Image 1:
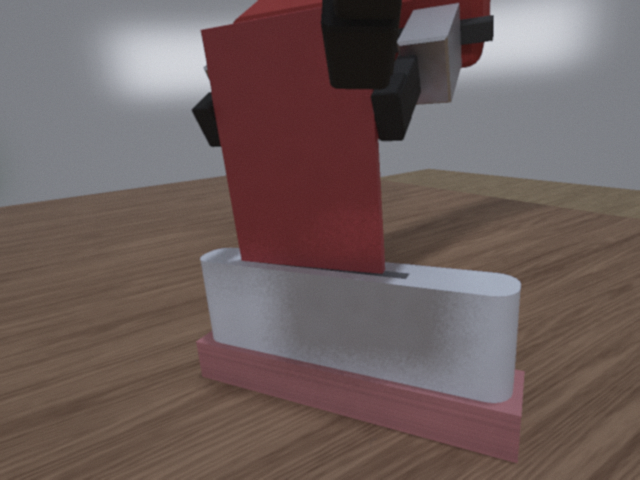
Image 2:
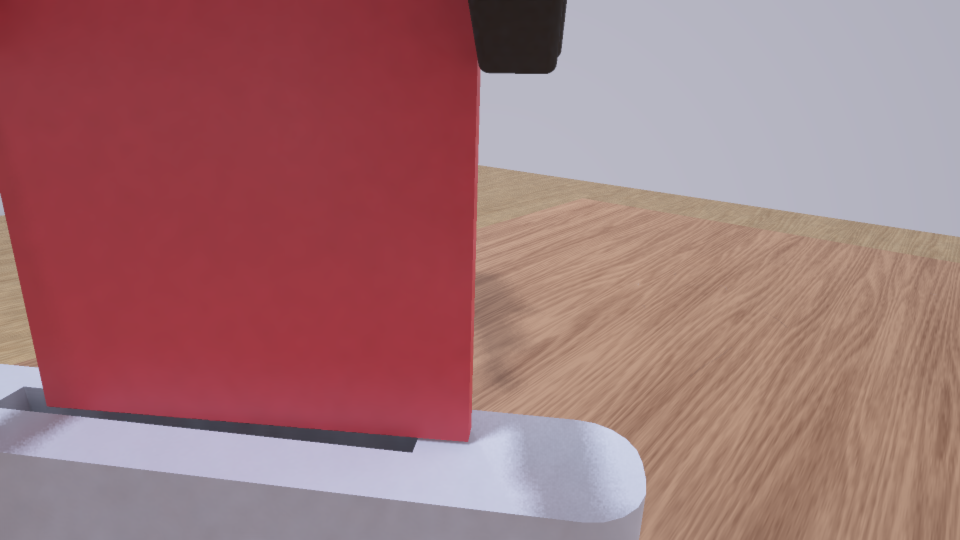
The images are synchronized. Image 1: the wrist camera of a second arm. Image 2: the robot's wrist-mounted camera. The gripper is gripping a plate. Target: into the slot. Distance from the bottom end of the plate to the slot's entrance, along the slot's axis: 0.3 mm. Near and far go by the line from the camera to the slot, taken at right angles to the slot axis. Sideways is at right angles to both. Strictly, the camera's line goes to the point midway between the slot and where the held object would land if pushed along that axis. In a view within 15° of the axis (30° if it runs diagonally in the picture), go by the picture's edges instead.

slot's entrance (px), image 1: (327, 267)
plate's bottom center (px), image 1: (308, 265)
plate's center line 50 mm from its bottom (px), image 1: (294, 147)
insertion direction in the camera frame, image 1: [0.07, 0.95, 0.29]
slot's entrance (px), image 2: (201, 416)
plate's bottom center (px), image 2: (256, 417)
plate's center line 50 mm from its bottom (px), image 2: (222, 75)
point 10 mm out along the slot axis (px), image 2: (191, 359)
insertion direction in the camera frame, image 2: [-0.02, 0.94, 0.33]
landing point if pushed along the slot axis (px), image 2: (256, 419)
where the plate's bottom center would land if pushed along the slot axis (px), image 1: (308, 266)
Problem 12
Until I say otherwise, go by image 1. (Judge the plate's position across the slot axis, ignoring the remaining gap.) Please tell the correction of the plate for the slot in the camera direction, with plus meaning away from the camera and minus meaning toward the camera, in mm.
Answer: -3.6 mm
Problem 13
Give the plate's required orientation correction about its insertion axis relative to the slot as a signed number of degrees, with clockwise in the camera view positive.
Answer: 2°
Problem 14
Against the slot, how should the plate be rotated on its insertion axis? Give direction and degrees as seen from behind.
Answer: Clockwise 2°
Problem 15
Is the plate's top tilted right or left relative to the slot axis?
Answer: left
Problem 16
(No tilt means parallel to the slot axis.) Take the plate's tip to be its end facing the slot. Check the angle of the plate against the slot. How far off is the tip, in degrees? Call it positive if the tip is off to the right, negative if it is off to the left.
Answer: +2°
